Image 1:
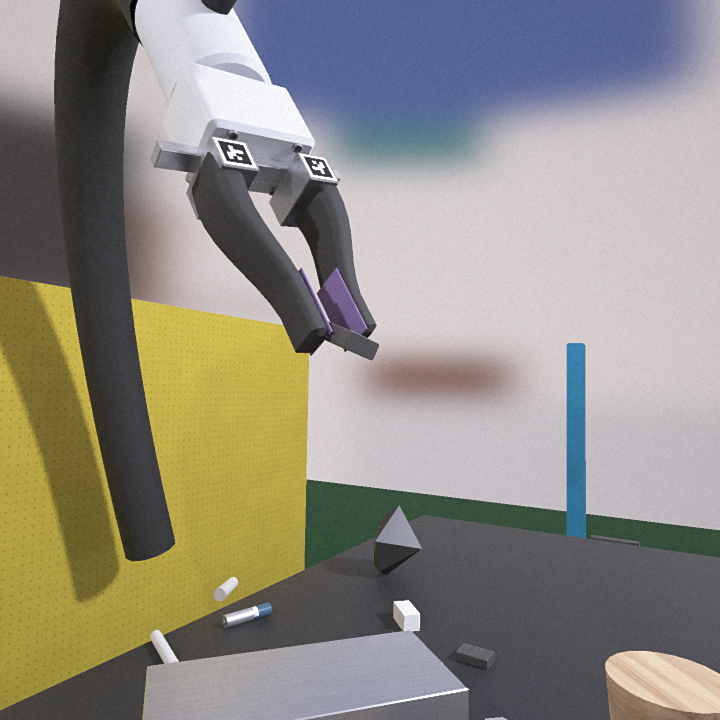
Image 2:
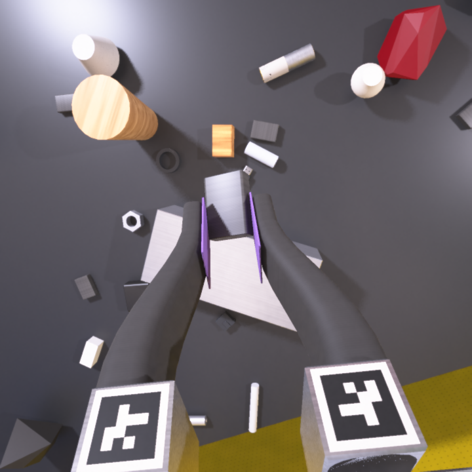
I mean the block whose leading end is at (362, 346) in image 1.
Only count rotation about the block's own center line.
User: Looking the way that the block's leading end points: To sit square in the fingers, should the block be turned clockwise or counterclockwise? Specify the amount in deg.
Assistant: Clockwise, 23 degrees
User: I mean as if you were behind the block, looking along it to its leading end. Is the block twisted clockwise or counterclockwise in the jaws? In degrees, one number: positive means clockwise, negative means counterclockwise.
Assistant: -23
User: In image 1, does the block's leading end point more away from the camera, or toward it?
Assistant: Toward
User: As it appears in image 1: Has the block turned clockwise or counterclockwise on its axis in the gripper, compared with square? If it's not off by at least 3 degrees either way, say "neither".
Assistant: Clockwise
